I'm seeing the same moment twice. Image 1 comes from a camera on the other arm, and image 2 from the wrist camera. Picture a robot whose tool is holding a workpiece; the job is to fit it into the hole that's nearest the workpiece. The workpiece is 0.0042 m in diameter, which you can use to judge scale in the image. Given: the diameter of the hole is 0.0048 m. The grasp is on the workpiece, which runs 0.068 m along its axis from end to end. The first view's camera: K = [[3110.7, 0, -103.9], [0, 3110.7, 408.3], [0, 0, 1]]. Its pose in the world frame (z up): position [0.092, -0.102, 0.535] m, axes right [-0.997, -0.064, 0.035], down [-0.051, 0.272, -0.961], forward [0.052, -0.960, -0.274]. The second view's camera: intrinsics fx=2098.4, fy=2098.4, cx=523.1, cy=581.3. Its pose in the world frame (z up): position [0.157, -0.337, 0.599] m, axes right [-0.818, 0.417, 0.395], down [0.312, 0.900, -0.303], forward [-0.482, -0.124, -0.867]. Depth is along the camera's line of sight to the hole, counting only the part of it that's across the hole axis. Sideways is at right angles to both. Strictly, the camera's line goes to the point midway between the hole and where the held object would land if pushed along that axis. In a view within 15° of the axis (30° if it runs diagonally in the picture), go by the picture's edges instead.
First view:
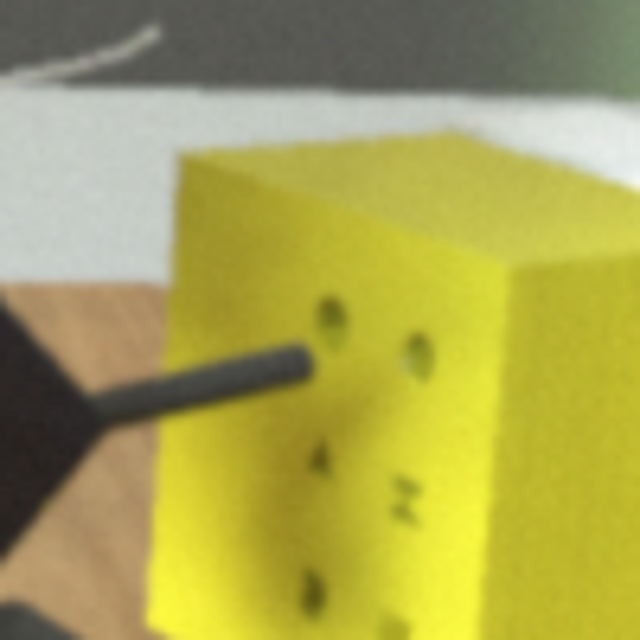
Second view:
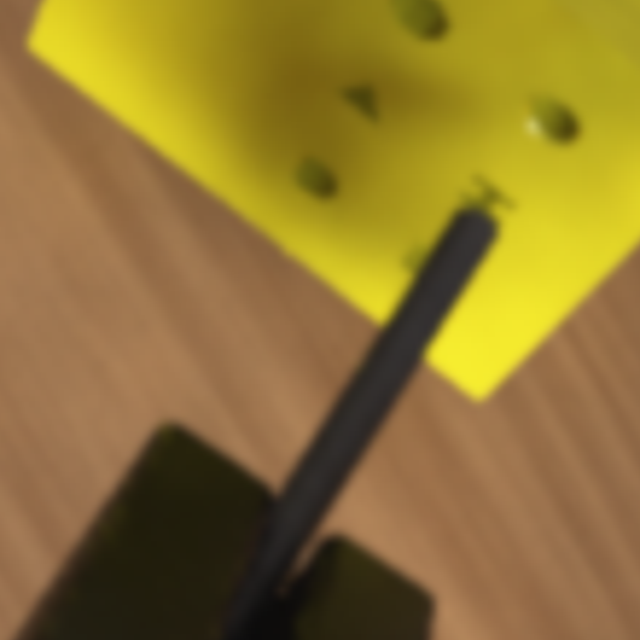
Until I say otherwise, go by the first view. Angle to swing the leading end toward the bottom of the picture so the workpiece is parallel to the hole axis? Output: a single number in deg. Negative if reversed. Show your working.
Leading end at (305, 362)
20 mm back along its center line: (132, 404)
If it were straight, that would be at (123, 382)
The difference has a component of 23.2 px toward the bottom of the picture
At about 11.03 px/mm, that's 23.2 / 11.03 = 2.1 mm
Its tail end leans asin(2.1 / 20) = 6° that way, so its leading end points toward the top of the picture
Final answer: 6

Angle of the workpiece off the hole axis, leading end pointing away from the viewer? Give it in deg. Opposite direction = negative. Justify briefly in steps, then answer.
Leading end at (305, 362)
20 mm back along its center line: (132, 404)
If it were straight, that would be at (123, 382)
The difference has a component of 5.3 px toward the viewer
At about 5.78 px/mm, that's 5.3 / 5.78 = 0.9 mm
Its tail end leans asin(0.9 / 20) = 3° that way, so its leading end points away from the viewer
Final answer: 3
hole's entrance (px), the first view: (417, 358)
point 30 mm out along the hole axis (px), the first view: (152, 388)
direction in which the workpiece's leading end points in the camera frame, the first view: [0.85, -0.20, 0.50]
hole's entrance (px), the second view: (552, 121)
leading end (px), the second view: (479, 220)
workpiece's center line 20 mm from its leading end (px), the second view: (359, 413)
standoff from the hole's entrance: 13.2 mm
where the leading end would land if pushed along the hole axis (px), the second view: (557, 116)
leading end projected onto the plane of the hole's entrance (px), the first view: (418, 349)

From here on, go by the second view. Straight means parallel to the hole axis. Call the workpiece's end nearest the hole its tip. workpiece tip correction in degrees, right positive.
4

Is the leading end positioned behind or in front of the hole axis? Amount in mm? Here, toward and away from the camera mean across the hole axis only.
0.9 mm in front
